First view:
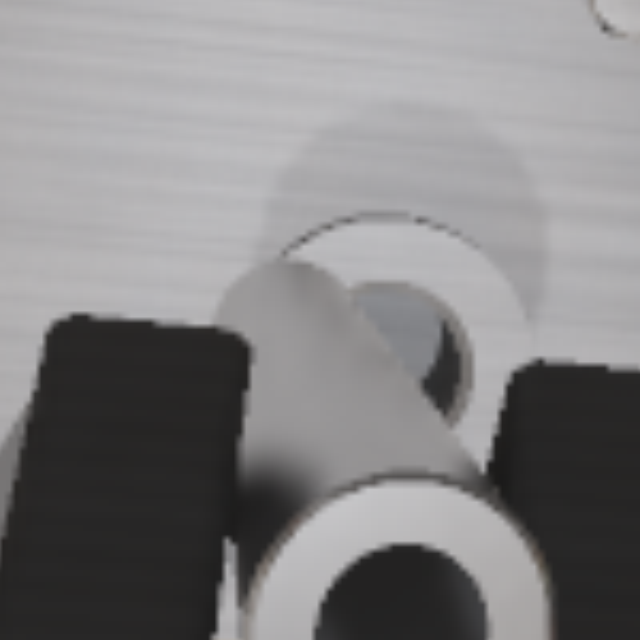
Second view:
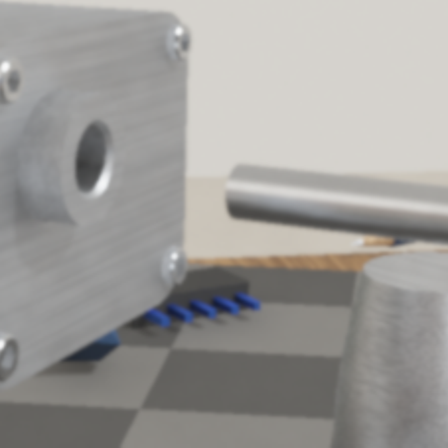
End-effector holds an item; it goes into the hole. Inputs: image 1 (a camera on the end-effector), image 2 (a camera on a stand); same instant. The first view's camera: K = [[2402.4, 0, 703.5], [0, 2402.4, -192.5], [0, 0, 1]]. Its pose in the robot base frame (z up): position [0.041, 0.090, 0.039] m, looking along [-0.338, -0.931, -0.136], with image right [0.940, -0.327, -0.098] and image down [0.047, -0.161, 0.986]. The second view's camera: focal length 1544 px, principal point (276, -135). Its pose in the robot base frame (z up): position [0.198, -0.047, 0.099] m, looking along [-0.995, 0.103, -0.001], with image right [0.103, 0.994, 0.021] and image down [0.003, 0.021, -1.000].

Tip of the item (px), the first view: (285, 332)
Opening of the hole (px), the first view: (382, 372)
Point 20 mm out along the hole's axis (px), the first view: (393, 413)
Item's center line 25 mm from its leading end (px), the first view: (309, 392)
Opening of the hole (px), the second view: (94, 159)
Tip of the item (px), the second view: (237, 191)
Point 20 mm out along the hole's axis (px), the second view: (220, 172)
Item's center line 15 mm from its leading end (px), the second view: (333, 202)
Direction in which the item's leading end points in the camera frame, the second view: [-0.90, -0.01, 0.43]
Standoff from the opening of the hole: 20.0 mm
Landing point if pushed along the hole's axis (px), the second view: (114, 177)
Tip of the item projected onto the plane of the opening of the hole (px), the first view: (289, 302)
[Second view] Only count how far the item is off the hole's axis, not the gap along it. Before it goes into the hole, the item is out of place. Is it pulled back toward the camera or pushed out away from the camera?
Pushed out
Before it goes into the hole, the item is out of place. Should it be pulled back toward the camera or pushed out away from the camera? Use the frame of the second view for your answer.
Pulled back
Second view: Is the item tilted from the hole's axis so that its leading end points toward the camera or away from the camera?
Away
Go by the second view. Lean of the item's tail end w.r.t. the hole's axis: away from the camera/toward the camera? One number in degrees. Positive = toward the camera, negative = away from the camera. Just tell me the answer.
3
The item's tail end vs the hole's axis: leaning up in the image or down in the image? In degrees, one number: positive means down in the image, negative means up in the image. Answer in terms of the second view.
0
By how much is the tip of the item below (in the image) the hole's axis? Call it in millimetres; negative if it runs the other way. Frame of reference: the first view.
-4.4
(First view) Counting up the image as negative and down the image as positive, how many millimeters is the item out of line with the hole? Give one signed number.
-4.4 mm
